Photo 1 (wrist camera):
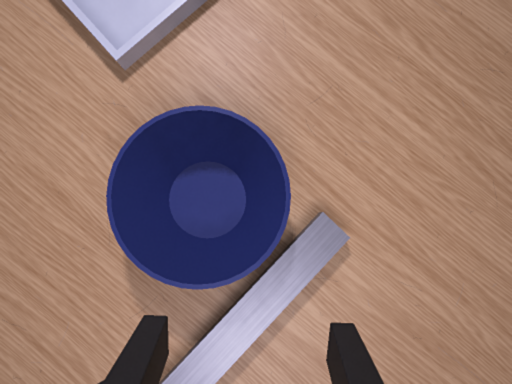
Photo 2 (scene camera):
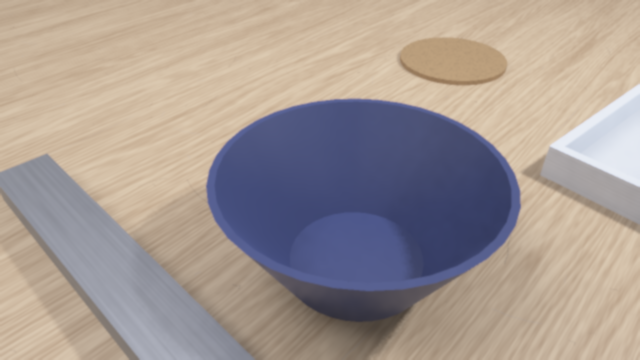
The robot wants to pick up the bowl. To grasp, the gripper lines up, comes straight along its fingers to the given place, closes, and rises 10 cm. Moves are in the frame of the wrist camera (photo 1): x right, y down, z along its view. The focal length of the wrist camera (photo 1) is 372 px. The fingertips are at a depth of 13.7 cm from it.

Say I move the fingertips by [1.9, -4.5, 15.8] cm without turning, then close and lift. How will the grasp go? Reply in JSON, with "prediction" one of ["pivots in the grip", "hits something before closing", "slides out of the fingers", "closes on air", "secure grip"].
{"prediction": "pivots in the grip"}

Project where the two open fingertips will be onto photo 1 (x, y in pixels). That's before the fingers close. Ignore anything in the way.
[238, 201] and [312, 205]

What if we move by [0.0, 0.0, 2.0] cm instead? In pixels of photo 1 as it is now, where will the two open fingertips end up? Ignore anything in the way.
[179, 317] and [318, 322]

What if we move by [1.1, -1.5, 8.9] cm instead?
[220, 254] and [317, 258]
